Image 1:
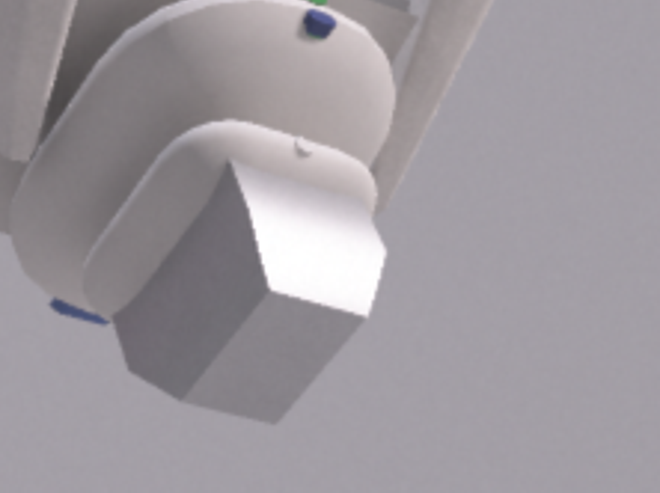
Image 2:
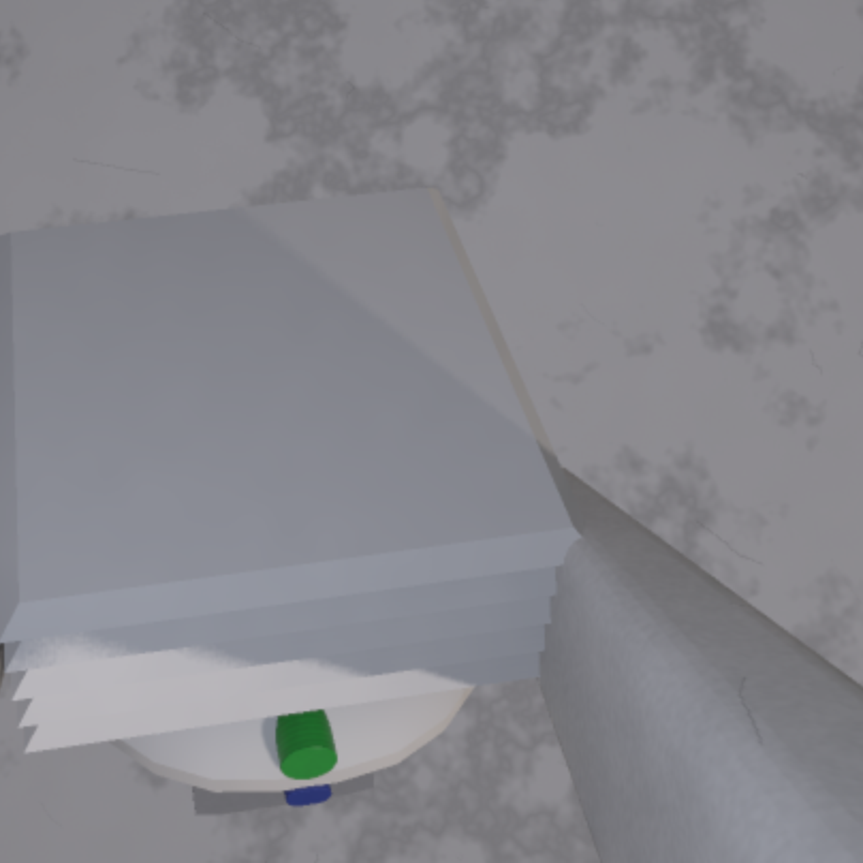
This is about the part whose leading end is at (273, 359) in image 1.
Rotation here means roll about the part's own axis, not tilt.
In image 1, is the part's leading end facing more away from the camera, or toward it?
Toward
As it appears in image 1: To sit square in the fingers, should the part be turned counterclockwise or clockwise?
Counterclockwise
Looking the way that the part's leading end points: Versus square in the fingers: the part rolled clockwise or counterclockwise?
Counterclockwise
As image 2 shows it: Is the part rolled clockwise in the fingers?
No
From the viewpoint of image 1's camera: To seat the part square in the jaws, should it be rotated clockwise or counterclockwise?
Counterclockwise
